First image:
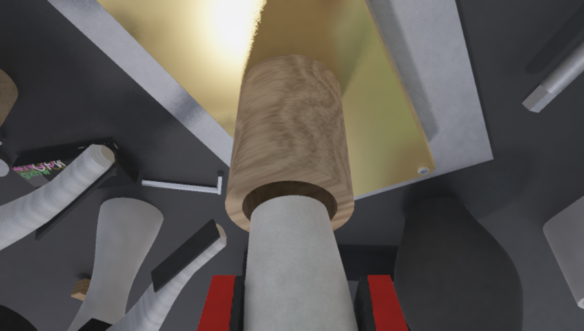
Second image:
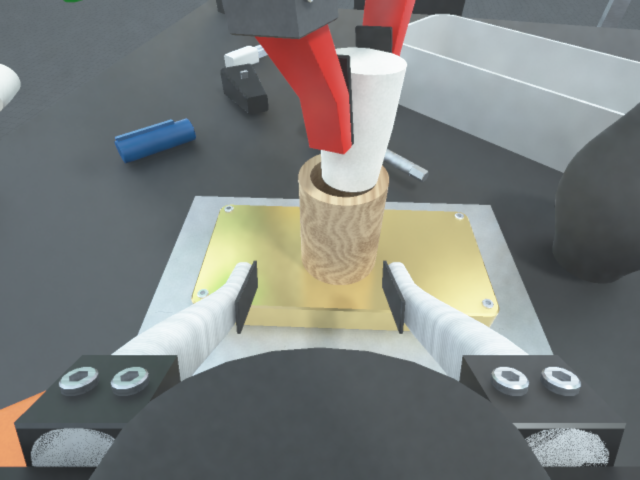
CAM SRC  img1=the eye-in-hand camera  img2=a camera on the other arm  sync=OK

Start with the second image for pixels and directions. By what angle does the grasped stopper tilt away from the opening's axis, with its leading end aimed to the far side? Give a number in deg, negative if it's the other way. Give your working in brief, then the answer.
Leading end at (349, 176)
30 mm back along its center line: (358, 101)
If it were straight, that would be at (355, 103)
The difference has a component of 3.2 px to the far side
At about 1.35 px/mm, that's 3.2 / 1.35 = 2.4 mm
Its back end leans asin(2.4 / 30) = 5° that way, so its leading end points to the near side
Final answer: -5

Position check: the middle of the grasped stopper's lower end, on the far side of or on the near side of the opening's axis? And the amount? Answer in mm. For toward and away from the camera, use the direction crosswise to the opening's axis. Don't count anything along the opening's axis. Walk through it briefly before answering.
The second image: leading end at (349, 176), opening at (343, 176)
The first image: leading end at (289, 217), opening at (289, 209)
Let g be the gap along the axis, d the offset away from the second image's camera, and s the offset to the right in the second image
s ≈ 2.4 mm
In the second image it looks 0.1 mm out along the axis: 0.81 g + 0.59 d - 0.01 s = 0.1
In the first image it looks -0.1 mm across the axis (right is positive): 0.89 d + 0.45 s = -0.1
Solving: g = 1.1 mm, d = -1.3 mm
Final answer: near side, 1.3 mm

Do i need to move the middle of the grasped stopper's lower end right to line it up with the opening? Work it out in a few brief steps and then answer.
Leading end at (349, 176), opening at (343, 176)
Gap along the axis ≈ 1.1 mm
Pushed straight in, it lands at (349, 178)
Its miss has a component of 6.0 px right
Scale that way ≈ 2.51 px/mm
Offset = 6.0 / 2.51 = 2.4 mm
Final answer: no

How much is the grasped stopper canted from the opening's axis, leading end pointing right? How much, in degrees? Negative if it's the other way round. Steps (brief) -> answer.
Leading end at (349, 176)
30 mm back along its center line: (358, 101)
If it were straight, that would be at (355, 103)
The difference has a component of 3.2 px right
At about 2.93 px/mm, that's 3.2 / 2.93 = 1.1 mm
Its back end leans asin(1.1 / 30) = 2° that way, so its leading end points left
Final answer: -2

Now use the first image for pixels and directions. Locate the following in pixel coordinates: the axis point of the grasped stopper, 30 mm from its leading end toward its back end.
(299, 326)

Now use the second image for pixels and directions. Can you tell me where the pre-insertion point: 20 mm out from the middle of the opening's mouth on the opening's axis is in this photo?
(346, 131)

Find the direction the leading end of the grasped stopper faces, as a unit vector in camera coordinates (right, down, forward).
[-0.05, 0.75, 0.66]

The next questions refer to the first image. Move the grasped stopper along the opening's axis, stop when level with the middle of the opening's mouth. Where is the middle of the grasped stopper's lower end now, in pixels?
(289, 214)

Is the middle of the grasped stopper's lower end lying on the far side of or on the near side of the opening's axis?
far side
